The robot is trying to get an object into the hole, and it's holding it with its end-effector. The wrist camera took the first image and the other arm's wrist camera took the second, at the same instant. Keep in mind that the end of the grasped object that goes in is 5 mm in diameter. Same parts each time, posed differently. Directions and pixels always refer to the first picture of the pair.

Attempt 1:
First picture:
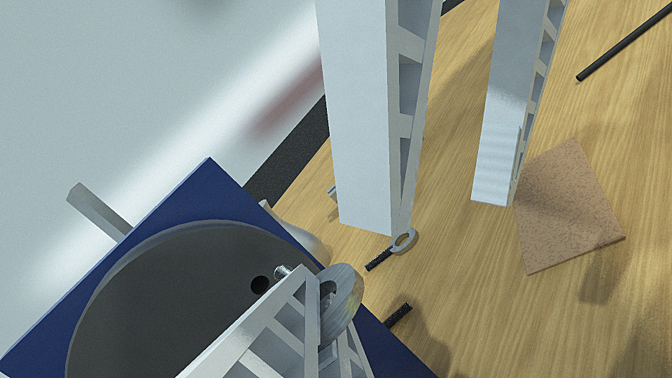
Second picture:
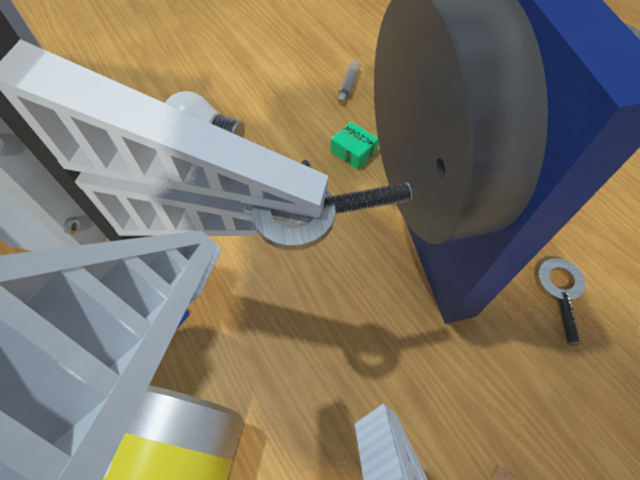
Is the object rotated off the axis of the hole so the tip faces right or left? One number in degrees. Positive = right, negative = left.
1
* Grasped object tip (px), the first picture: (282, 273)
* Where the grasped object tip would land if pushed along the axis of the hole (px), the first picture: (272, 265)
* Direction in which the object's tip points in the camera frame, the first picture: [-0.36, -0.05, 0.93]

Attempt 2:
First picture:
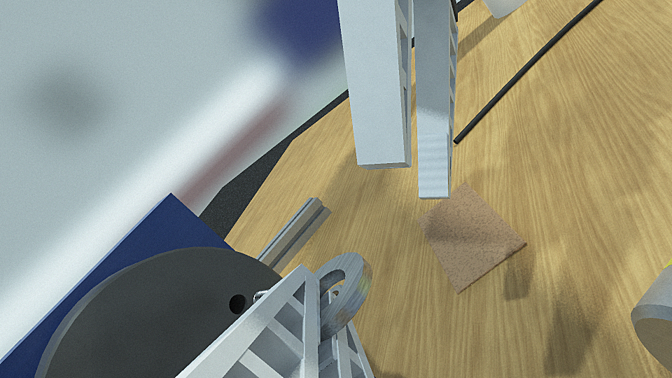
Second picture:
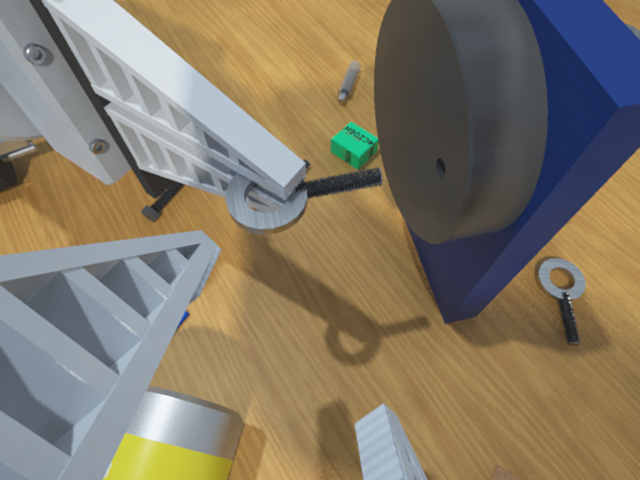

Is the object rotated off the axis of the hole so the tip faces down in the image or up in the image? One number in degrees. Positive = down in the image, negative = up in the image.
0
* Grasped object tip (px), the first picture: (261, 300)
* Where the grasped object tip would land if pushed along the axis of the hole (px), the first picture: (234, 301)
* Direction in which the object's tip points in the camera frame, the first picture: [-0.58, 0.22, 0.78]

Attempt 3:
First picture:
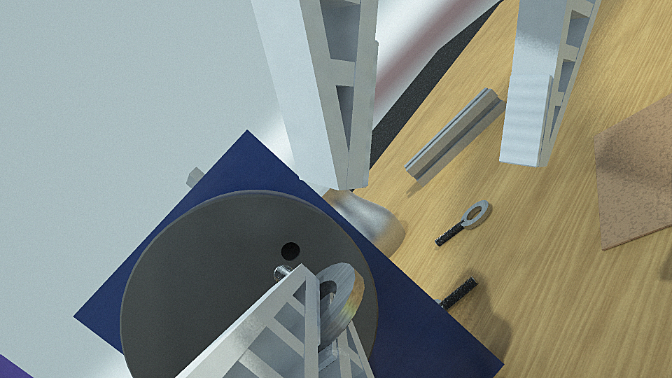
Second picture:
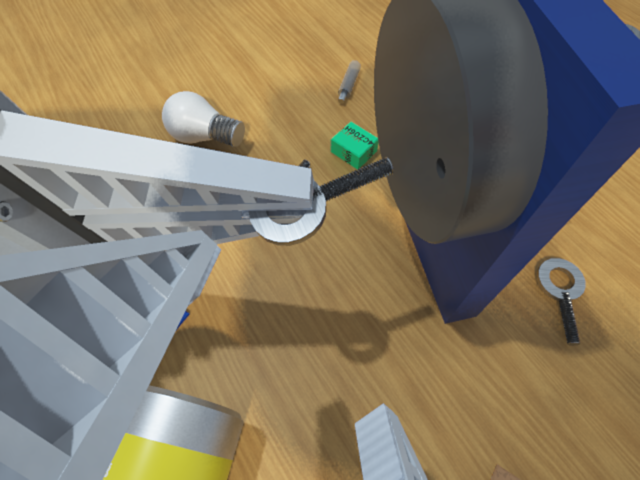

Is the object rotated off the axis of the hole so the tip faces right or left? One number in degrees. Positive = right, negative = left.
-12
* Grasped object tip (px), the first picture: (282, 273)
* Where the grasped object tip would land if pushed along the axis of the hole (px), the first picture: (281, 262)
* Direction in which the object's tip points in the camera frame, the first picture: [-0.36, -0.05, 0.93]

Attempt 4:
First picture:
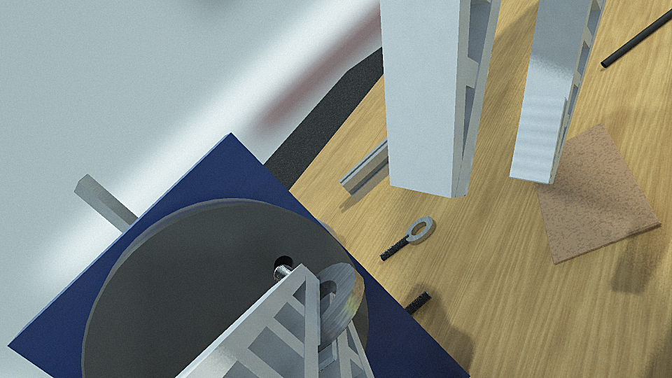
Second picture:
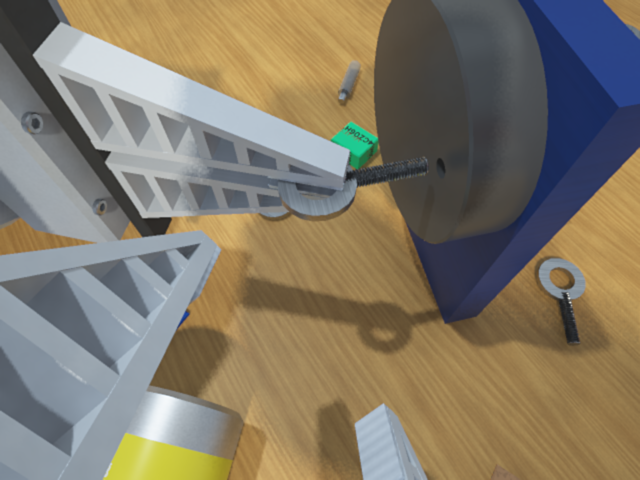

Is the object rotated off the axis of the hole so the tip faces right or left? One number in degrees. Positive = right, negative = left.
0
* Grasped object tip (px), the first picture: (282, 273)
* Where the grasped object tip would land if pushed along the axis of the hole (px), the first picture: (279, 270)
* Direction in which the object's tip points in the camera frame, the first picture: [-0.36, -0.05, 0.93]

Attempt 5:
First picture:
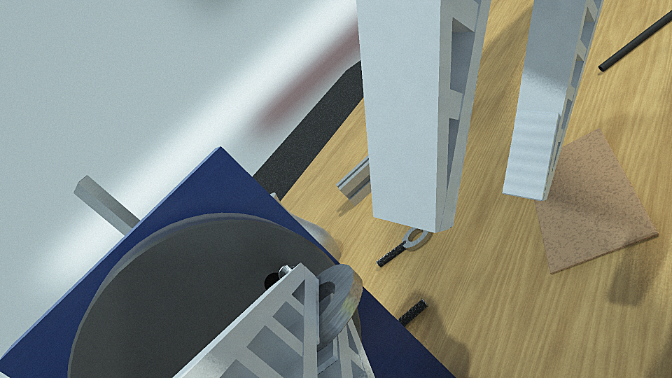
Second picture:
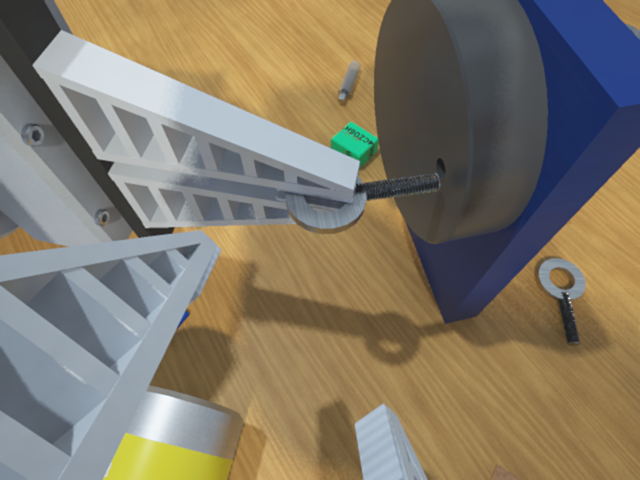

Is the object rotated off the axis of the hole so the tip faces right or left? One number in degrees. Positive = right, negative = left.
3
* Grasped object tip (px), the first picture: (287, 273)
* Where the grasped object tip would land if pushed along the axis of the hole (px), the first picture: (285, 271)
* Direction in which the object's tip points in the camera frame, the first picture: [-0.31, -0.05, 0.95]
